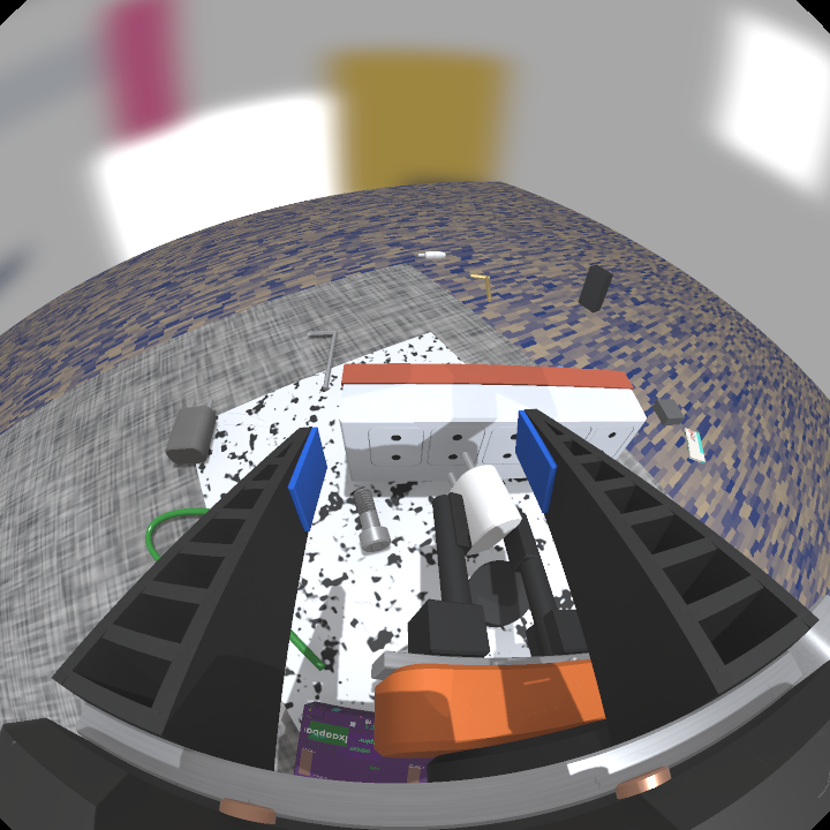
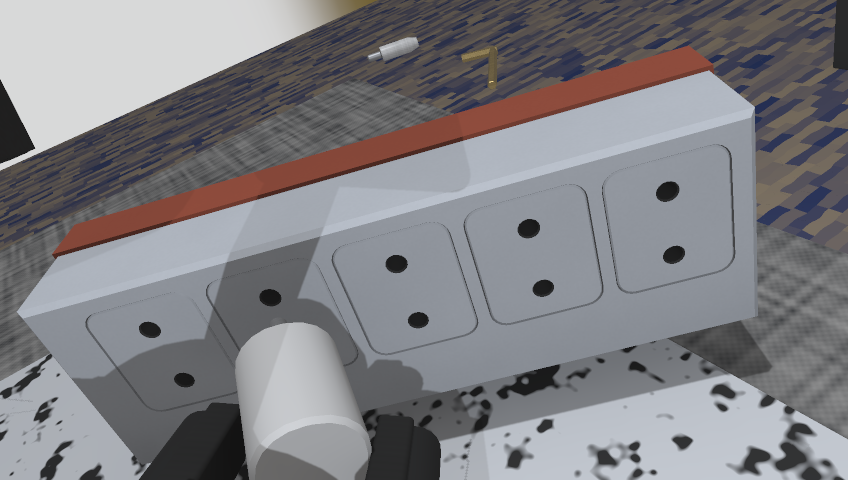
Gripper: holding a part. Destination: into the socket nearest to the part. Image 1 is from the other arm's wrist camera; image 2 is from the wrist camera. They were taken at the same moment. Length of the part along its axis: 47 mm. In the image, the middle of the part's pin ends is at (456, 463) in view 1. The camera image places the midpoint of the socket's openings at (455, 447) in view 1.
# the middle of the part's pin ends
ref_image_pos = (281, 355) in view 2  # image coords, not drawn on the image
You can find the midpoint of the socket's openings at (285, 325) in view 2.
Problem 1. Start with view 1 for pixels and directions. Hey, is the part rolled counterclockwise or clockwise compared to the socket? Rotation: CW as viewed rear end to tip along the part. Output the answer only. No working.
clockwise
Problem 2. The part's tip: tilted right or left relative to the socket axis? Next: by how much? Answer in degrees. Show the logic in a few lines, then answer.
Tip at (456, 463)
30 mm back along its center line: (478, 509)
If it were straight, that would be at (462, 512)
The difference has a component of 16.5 px right
At about 1.94 px/mm, that's 16.5 / 1.94 = 8.5 mm
Its rear end leans asin(8.5 / 30) = 16° that way, so its tip points left
Answer: 16° left
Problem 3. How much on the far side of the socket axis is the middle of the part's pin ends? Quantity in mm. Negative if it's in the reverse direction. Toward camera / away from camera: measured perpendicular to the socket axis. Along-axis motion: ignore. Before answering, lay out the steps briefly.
View 1: tip at (456, 463), socket at (455, 447)
View 2: tip at (281, 355), socket at (285, 325)
Let g be the gap along the axis, d the offset away from view 1's camera, and s the offset to the right in view 1
s ≈ -0.2 mm
In view 1 it looks 9.1 mm out along the axis: 0.82 g + 0.57 d = 9.1
In view 2 it looks 0.6 mm across the axis (right is positive): 0.68 d + 0.73 s = 0.6
Solving: g = 10.3 mm, d = 1.1 mm
Answer: 1.1
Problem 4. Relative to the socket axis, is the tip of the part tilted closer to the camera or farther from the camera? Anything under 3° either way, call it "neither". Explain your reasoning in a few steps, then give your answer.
If it were straight, the part would be seen about 58° from end-on
It's seen about 62° from end-on
Its rear end leans 62 - 58 = 4° farther from the camera, so its tip points closer to the camera
Answer: closer
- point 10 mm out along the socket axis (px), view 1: (456, 462)
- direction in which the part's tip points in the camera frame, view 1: [-0.32, -0.74, 0.60]
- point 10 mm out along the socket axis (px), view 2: (279, 351)
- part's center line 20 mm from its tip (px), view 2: (293, 407)
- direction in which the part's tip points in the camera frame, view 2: [-0.32, -0.44, 0.84]
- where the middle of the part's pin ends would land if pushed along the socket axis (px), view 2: (286, 328)
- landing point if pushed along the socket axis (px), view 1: (454, 448)
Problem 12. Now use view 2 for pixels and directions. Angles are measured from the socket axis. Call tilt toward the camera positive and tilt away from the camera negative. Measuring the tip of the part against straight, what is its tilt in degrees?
-9°
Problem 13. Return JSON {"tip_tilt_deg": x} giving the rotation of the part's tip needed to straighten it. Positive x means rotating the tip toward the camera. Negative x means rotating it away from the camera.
{"tip_tilt_deg": 9}
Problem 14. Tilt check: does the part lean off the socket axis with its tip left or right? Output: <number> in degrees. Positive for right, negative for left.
-14
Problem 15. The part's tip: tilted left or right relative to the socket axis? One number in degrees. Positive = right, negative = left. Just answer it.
-14
